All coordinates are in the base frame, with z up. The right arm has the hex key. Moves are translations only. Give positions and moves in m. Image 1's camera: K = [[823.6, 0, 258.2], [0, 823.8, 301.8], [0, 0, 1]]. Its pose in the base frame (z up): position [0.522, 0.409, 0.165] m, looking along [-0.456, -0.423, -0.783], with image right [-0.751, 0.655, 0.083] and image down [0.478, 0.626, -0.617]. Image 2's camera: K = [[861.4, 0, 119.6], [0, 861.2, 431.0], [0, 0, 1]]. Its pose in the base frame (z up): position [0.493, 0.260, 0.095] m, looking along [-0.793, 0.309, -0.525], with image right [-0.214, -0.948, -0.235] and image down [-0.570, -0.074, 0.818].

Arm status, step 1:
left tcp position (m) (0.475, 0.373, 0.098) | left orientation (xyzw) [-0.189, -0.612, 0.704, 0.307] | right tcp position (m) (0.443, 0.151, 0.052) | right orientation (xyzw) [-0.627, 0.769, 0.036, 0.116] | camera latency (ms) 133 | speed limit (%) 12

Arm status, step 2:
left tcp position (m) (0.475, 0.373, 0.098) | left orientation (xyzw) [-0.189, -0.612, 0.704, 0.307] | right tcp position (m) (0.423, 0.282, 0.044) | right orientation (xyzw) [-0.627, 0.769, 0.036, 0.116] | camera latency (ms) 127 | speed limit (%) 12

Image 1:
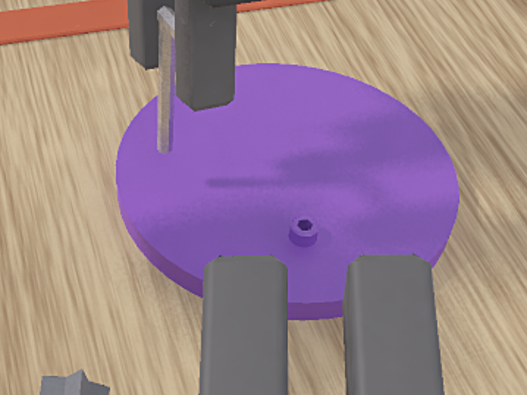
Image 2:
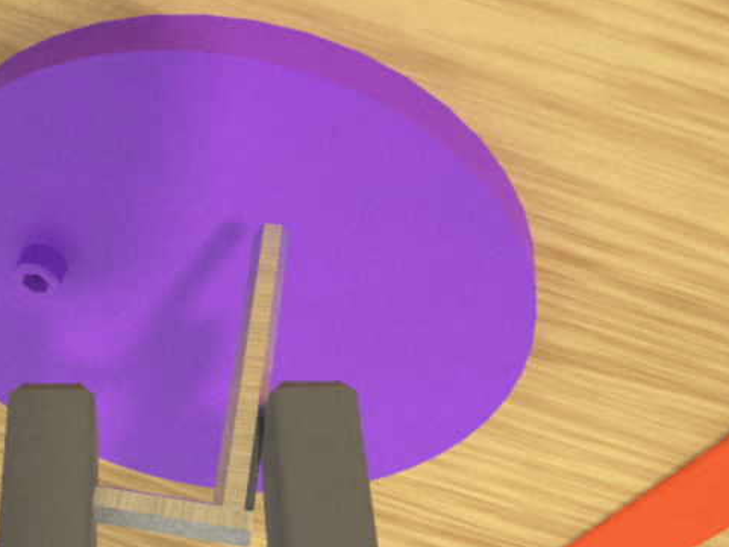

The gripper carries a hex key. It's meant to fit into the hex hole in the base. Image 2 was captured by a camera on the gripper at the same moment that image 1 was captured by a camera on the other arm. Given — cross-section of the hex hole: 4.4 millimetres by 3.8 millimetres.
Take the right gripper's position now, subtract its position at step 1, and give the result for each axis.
(-0.020, 0.131, -0.008)

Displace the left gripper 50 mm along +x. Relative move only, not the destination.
(0.050, 0.000, 0.000)
